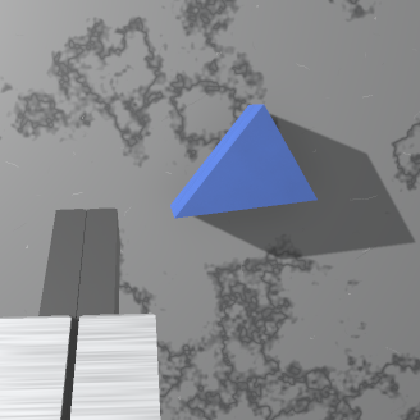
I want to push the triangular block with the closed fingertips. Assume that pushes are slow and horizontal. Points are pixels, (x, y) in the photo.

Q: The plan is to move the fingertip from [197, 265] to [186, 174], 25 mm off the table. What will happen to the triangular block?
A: It slides, and turns clockwise by about 35° (seen from above).

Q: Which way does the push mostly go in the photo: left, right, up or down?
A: up
